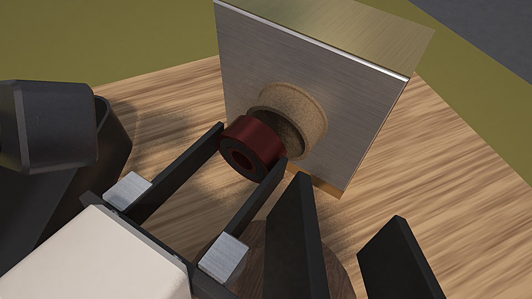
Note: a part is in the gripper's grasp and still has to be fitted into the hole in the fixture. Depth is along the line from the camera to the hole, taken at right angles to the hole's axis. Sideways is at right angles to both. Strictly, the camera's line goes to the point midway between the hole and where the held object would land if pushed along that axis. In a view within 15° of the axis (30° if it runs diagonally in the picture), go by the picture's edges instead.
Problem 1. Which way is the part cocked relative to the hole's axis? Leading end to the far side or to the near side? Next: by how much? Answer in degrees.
Near side, 2°
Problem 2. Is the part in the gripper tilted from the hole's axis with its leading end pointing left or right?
Right
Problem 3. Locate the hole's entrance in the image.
(276, 135)
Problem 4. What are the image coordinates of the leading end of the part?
(259, 140)
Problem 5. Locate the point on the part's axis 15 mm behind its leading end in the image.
(245, 156)
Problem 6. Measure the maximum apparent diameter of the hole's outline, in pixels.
65 px
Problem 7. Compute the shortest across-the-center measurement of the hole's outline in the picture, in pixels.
34 px
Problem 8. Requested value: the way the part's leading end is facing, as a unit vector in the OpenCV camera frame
[0.58, -0.68, 0.45]
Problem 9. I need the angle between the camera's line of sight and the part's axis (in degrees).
62°
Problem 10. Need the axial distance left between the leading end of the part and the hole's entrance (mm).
11.4 mm
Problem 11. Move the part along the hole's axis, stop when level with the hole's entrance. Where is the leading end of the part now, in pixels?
(269, 128)
